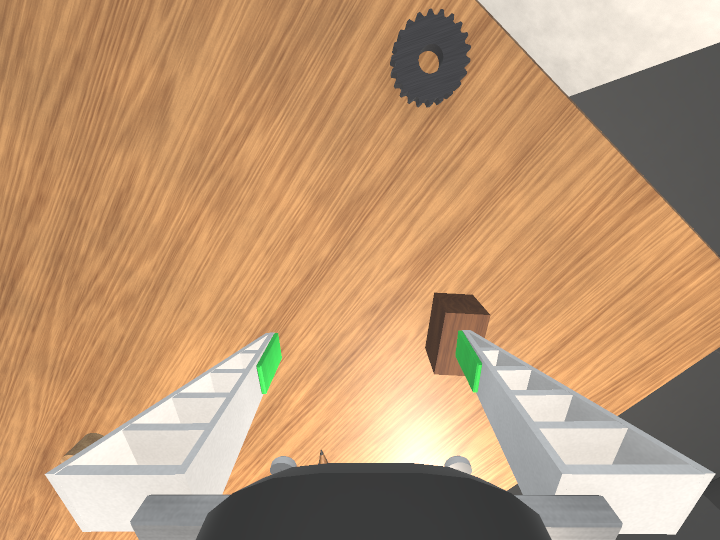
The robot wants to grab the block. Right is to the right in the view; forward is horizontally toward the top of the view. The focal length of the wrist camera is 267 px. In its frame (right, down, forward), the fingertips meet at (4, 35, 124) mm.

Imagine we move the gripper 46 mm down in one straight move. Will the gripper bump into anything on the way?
No.
